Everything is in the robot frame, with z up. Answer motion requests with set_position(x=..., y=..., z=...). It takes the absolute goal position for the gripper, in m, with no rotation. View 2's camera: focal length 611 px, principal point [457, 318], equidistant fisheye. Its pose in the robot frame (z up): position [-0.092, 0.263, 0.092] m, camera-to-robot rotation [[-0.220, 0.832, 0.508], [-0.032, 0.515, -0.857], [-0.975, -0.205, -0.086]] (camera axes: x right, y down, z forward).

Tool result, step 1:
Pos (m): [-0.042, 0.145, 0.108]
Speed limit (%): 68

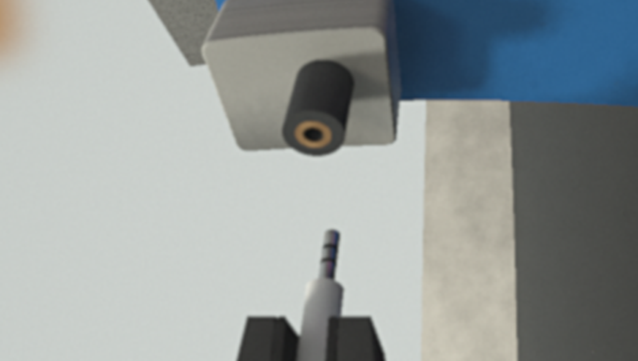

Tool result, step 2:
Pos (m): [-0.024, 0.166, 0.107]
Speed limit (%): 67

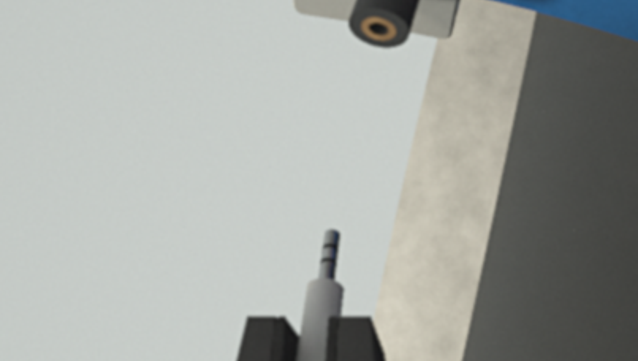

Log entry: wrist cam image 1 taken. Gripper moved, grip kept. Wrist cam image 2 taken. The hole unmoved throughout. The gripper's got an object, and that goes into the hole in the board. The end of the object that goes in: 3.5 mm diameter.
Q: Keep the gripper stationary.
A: set_position(x=-0.024, y=0.166, z=0.107)
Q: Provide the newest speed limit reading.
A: 67%
